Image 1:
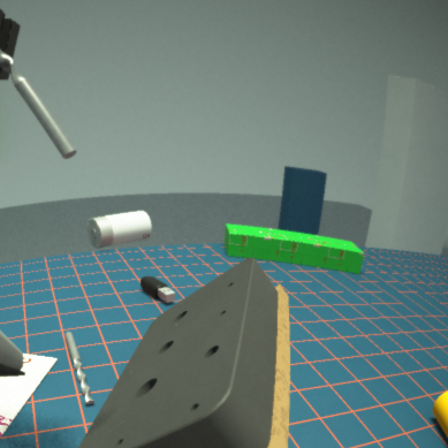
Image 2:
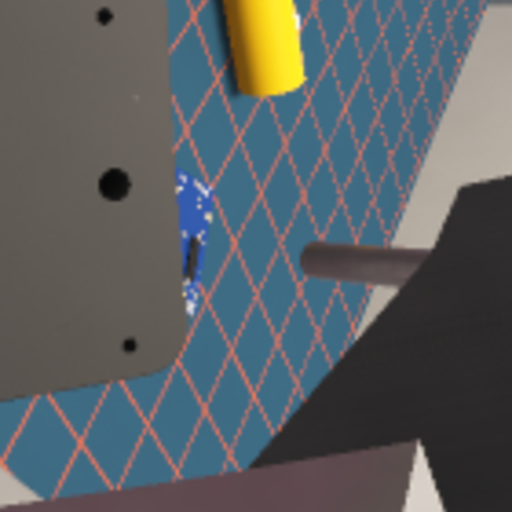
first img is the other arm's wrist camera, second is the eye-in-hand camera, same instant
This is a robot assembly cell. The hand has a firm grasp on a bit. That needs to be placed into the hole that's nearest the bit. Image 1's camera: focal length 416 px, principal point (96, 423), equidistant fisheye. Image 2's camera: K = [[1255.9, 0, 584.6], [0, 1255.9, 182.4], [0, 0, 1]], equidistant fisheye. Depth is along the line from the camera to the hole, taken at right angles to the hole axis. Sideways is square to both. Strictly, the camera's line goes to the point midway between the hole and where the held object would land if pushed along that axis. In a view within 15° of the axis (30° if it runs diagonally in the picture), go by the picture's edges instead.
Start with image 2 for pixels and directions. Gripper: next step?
Swing the bit's rear end 12 degrees toward the bottom of the picture and 2 degrees toward the viewer, pivoting on its leading end. Move the bit 6.4 mm toward the bottom of the picture and 5.0 mm toward the viewer. Then push it straight in.
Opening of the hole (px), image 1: (211, 351)
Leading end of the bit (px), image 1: (70, 155)
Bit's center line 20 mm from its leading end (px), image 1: (39, 109)
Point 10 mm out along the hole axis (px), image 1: (194, 329)
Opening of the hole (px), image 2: (114, 185)
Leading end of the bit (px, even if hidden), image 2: (313, 259)
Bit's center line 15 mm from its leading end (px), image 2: (376, 265)
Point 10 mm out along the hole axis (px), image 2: (127, 193)
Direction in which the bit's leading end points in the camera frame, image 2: [-0.69, 0.00, 0.73]
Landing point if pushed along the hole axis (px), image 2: (153, 169)
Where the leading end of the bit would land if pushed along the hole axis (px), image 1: (230, 338)
